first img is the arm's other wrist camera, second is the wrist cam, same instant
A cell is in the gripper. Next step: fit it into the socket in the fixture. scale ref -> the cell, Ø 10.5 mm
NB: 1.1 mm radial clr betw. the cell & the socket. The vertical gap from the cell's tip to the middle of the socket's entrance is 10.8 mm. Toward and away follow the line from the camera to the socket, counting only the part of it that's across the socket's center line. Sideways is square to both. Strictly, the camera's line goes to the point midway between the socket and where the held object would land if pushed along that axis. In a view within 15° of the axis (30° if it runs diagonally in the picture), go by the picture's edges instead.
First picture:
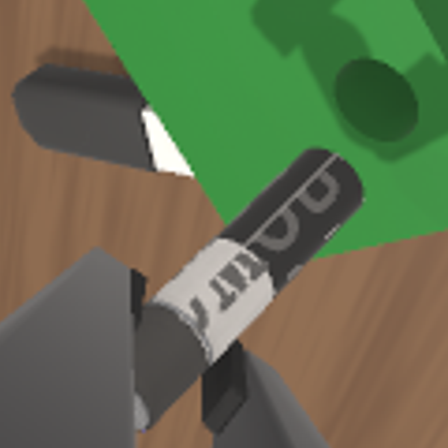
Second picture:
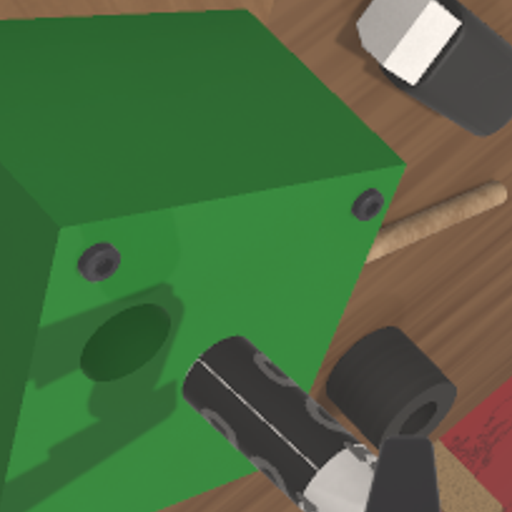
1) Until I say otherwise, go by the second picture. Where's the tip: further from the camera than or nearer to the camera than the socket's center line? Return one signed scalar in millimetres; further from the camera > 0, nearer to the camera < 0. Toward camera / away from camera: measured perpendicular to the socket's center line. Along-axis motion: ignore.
-1.2
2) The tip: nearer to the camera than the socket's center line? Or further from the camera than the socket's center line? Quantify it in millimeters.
nearer, 1.2 mm
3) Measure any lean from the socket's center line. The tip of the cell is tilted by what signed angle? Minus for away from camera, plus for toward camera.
+2°
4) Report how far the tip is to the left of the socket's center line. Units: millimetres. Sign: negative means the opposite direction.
-5.9
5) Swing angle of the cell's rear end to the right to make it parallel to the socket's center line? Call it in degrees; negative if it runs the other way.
-4
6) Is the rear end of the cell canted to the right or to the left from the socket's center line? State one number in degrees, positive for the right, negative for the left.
4
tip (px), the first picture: (331, 179)
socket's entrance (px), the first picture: (375, 100)
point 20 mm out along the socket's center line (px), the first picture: (297, 181)
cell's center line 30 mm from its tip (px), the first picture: (191, 321)
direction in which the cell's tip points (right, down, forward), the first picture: [0.61, -0.59, 0.52]
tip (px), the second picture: (214, 367)
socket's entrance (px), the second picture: (126, 343)
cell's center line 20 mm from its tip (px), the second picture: (330, 475)
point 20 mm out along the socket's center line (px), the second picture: (226, 454)
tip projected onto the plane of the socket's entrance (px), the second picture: (160, 308)
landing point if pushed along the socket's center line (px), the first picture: (371, 136)
